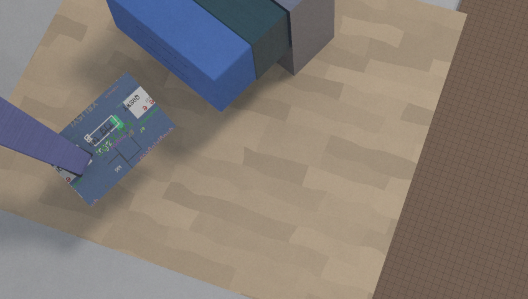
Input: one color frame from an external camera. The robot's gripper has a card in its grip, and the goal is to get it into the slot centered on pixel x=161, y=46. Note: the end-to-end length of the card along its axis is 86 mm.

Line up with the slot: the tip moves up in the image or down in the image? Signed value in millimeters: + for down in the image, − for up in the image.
-23.4
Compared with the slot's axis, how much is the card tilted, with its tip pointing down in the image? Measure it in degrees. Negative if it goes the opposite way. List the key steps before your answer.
Tip at (151, 98)
50 mm back along its center line: (102, 145)
If it were straight, that would be at (102, 145)
The difference has a component of 0.1 px up in the image
At about 1.4 px/mm, that's 0.1 / 1.4 = 0.1 mm
Its back end leans asin(0.1 / 50) = 0° that way
Answer: 0
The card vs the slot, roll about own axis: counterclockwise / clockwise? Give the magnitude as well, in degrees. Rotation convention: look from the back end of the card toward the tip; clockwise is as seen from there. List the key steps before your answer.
Across its tip, its midline runs from (128, 72) to (175, 124)
Matched to the slot, that would run from (128, 78) to (176, 119)
So it's rolled about 34° clockwise
Answer: 34° clockwise
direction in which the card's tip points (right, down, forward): [0.68, -0.68, 0.27]
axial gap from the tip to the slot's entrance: 33.2 mm
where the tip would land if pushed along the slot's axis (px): (183, 69)
